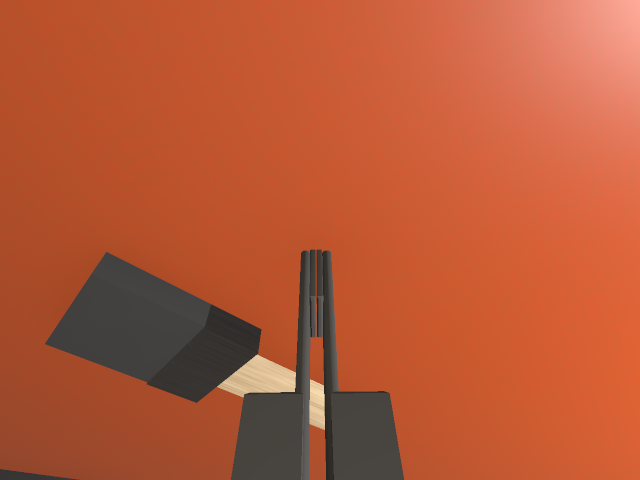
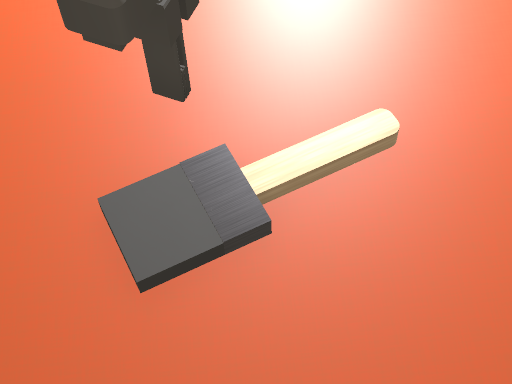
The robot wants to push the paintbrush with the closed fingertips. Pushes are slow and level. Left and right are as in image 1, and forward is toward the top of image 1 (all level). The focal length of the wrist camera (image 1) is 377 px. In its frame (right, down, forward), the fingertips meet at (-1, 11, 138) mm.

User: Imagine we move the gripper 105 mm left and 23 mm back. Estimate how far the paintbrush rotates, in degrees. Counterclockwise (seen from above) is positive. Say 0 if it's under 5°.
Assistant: 26

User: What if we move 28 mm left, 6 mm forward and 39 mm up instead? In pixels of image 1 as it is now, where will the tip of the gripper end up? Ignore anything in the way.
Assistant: (213, 350)

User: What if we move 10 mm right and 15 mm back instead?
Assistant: (341, 297)
